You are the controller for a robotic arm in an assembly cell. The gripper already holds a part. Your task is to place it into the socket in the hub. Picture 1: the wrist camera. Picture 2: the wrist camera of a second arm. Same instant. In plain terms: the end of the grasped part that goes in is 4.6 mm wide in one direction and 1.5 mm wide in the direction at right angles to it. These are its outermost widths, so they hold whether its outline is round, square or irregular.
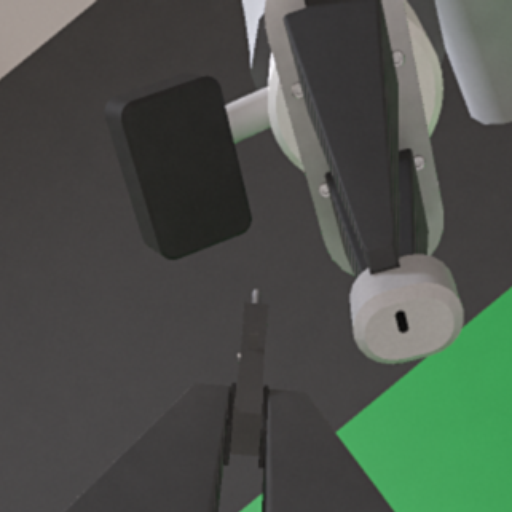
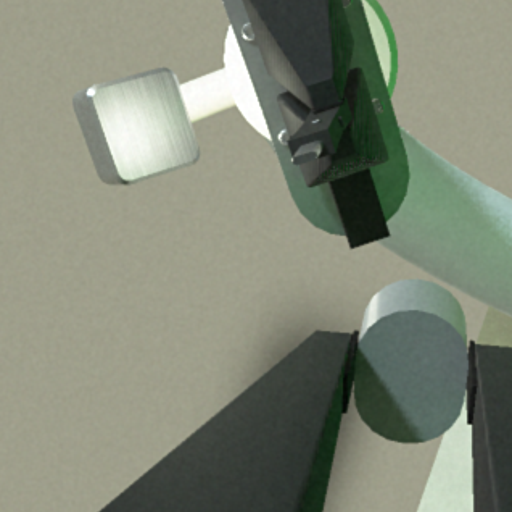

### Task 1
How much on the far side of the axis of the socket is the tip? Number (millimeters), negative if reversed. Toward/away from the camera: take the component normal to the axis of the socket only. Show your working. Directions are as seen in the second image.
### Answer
The second image: tip at (304, 158), socket at (401, 331)
The first image: tip at (256, 299), socket at (401, 321)
Let g be the gap along the axis, d the offset away from the second image's camera, and s the offset to the right in the second image
s ≈ -23.3 mm
In the second image it looks 27.1 mm out along the axis: 0.38 g - 0.91 d - 0.18 s = 27.1
In the first image it looks -25.2 mm across the axis (right is positive): 0.97 d + 0.24 s = -25.2
Solving: g = 11.9 mm, d = -20.2 mm
=> -20.2

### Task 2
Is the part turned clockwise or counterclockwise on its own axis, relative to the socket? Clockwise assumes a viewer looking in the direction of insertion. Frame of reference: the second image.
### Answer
clockwise

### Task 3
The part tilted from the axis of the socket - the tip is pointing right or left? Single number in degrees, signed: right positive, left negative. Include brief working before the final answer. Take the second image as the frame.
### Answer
Tip at (304, 158)
30 mm back along its center line: (324, 125)
If it were straight, that would be at (324, 125)
The difference has a component of 0.0 px left
At about 5.14 px/mm, that's 0.0 / 5.14 = 0.0 mm
Its rear end leans asin(0.0 / 30) = 0° that way
=> 0
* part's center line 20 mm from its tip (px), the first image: (252, 352)
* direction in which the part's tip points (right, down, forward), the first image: [0.06, -0.59, 0.80]
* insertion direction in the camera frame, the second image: [-0.05, 0.47, -0.88]
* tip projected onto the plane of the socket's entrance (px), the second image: (294, 174)
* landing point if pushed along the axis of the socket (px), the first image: (258, 272)
